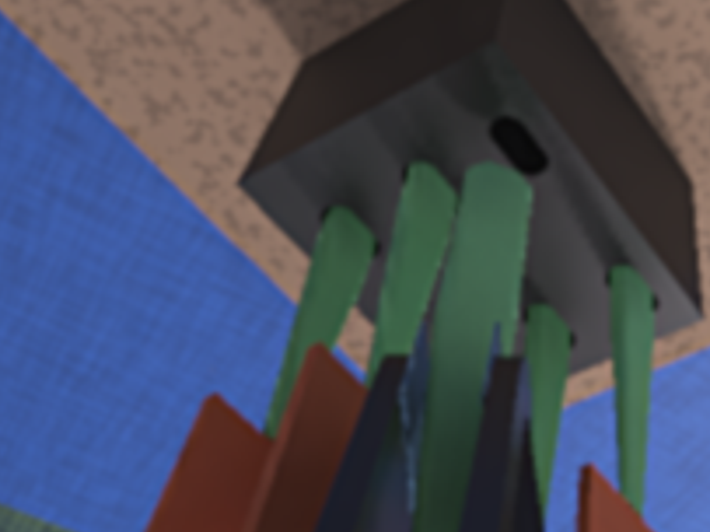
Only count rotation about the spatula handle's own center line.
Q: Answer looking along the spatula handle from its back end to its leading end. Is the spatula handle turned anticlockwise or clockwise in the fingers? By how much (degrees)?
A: clockwise, 25 deg
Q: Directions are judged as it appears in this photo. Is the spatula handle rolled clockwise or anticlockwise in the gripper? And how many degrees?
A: clockwise, 25 deg
